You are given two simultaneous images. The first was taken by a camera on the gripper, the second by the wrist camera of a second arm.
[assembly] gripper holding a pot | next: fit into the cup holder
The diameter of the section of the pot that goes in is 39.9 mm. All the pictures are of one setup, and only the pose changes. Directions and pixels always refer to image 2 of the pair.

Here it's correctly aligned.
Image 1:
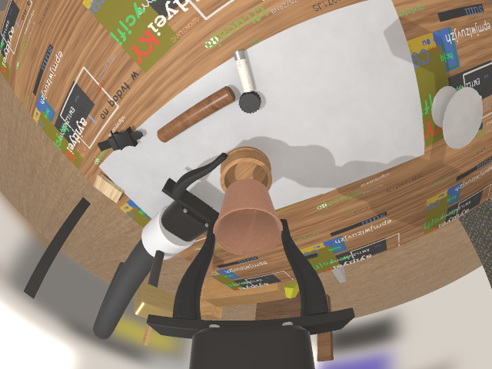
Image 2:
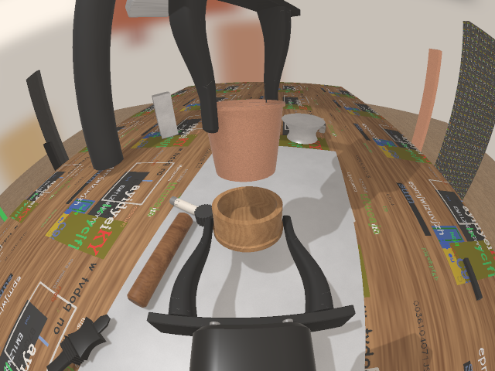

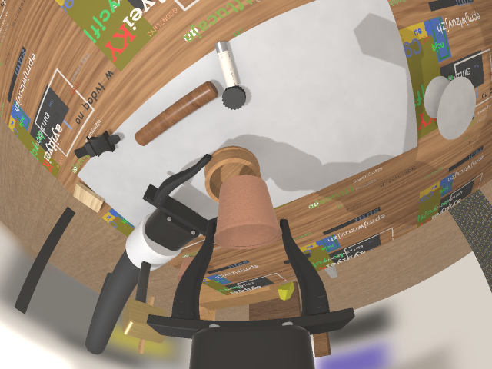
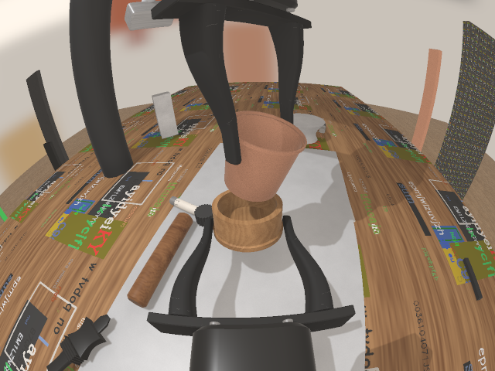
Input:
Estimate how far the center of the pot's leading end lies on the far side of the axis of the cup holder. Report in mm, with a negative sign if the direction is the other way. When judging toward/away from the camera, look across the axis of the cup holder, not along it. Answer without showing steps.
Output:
7.3
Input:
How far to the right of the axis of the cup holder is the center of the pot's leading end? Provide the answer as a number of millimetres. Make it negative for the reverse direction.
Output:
3.6
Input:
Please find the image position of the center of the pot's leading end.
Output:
(251, 181)
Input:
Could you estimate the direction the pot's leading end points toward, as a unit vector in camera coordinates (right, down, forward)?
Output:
[-0.19, 0.70, 0.69]

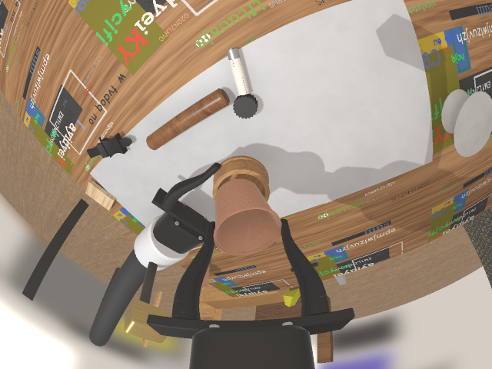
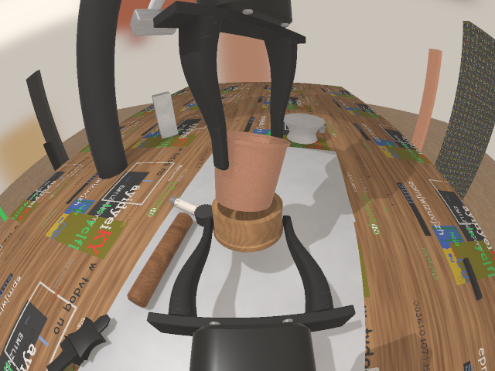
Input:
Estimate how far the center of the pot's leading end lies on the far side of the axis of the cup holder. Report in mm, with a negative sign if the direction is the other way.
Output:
-2.3
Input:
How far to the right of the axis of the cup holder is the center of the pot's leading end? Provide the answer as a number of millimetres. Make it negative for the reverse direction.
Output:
-2.4
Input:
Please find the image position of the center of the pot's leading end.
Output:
(243, 198)
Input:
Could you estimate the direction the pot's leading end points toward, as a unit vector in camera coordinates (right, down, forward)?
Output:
[-0.11, 0.92, 0.38]

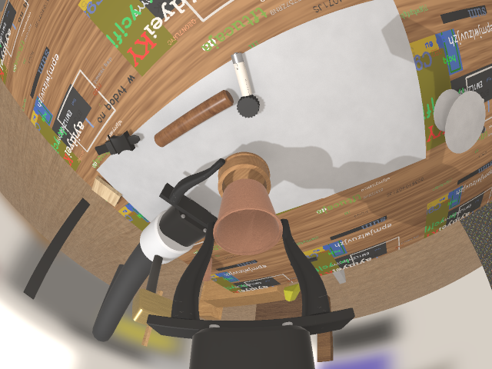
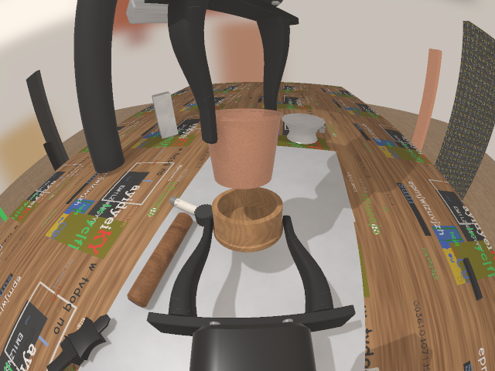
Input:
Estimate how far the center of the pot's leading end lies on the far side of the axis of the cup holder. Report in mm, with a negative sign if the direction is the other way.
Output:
2.7
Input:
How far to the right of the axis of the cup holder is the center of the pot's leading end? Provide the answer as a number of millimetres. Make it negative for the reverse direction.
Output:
-2.1
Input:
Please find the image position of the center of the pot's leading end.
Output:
(243, 176)
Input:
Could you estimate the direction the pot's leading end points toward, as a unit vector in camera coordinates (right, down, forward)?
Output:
[0.02, 0.88, 0.48]

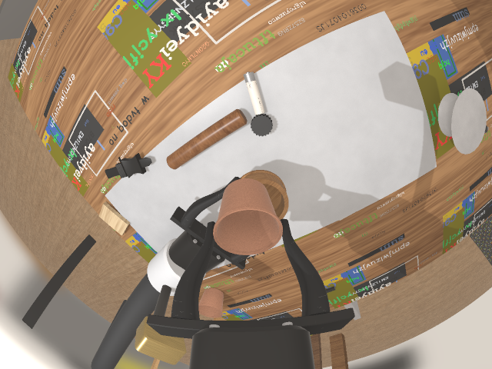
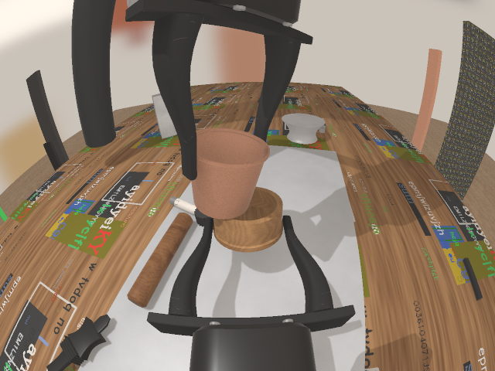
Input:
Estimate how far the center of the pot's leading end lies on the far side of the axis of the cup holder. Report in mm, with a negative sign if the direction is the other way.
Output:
-0.6
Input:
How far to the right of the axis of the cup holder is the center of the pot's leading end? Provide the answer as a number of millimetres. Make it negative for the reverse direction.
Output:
-18.3
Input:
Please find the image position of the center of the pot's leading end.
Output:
(221, 199)
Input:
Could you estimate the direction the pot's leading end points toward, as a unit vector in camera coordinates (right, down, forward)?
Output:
[-0.14, 0.78, 0.61]
